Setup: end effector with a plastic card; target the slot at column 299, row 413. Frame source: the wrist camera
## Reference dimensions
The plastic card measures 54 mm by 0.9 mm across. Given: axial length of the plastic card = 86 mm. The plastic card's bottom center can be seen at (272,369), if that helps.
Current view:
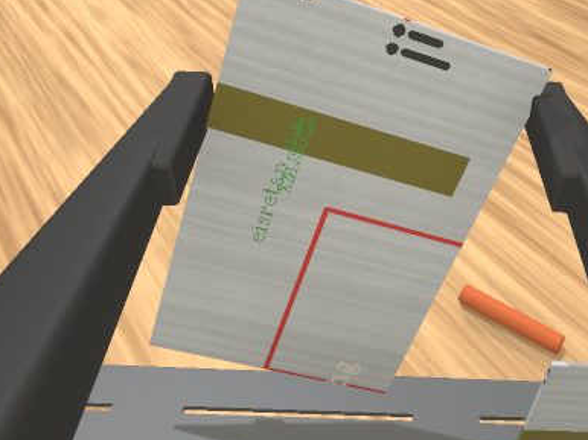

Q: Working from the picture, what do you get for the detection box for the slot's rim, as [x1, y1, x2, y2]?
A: [184, 406, 411, 420]

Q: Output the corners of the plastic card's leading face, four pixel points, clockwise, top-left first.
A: (156,343), (379,389), (379,393), (155,347)

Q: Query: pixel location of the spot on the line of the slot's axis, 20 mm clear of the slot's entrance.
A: (301,364)

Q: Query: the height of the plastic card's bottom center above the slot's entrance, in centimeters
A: 1.6

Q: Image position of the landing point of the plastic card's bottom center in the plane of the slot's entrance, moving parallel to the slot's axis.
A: (273,408)

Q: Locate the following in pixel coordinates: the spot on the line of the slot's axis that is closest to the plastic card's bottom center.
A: (300,374)

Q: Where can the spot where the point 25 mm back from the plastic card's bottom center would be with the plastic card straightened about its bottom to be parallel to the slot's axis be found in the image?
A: (270,297)

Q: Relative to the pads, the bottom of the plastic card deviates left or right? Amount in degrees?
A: 18° left

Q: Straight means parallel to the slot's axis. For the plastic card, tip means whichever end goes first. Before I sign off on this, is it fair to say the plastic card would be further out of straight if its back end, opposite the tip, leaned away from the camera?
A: Yes

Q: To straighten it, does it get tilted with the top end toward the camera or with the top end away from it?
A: Top toward

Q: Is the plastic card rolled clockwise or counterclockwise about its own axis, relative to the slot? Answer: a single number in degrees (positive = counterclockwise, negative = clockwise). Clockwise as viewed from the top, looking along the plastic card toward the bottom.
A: 0

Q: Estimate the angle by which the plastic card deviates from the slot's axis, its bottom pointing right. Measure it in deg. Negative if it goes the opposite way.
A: -16

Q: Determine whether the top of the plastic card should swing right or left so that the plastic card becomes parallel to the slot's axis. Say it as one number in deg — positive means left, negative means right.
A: 16

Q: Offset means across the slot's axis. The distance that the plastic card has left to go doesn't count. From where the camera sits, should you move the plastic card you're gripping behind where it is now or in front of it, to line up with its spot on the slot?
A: In front

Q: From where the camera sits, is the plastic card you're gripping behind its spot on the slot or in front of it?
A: Behind
